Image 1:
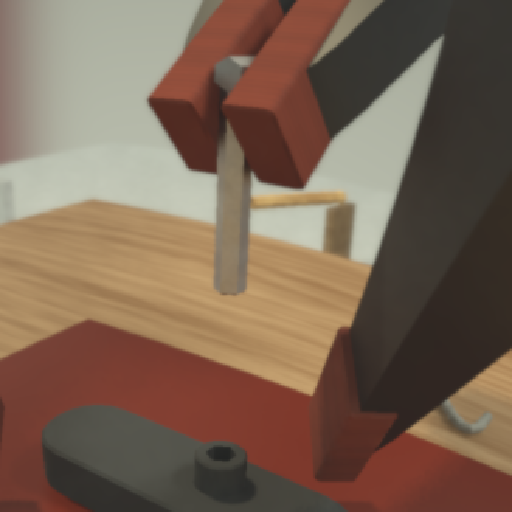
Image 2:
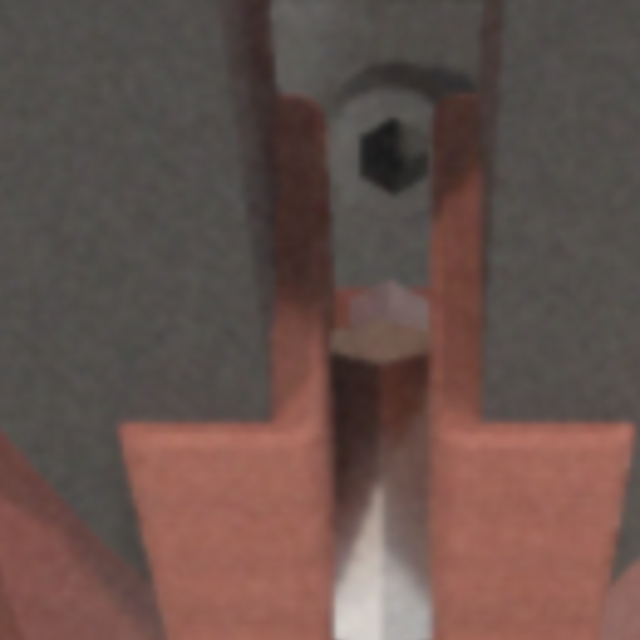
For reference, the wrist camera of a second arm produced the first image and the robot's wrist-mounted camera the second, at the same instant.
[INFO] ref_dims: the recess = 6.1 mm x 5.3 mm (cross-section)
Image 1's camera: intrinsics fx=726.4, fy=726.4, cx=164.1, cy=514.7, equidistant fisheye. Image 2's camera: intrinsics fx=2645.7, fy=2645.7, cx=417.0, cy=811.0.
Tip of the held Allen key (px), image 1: (229,290)
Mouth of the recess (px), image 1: (221,453)
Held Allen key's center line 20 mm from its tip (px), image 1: (234,178)
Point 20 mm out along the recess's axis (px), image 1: (226,362)
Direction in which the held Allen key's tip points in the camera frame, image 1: [0.00, 0.78, 0.62]
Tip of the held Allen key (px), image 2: (389,319)
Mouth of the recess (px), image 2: (393,156)
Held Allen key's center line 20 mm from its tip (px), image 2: (386,443)
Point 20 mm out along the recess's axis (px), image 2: (391,246)
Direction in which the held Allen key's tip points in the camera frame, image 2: [0.00, -0.52, 0.85]
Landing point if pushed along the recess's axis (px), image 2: (393,156)
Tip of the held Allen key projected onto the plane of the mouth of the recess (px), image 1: (221,453)
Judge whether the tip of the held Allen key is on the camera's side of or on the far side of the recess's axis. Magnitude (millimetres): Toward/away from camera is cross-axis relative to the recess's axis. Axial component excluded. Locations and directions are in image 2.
0.0 mm
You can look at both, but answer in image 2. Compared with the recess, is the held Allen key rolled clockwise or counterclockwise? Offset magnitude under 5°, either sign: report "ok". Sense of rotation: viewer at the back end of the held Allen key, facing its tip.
ok
